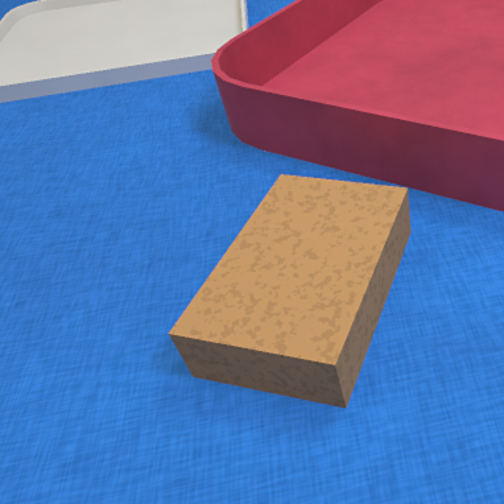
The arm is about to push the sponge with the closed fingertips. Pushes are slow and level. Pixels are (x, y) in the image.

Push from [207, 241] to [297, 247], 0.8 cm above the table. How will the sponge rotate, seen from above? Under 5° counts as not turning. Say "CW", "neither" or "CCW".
CW
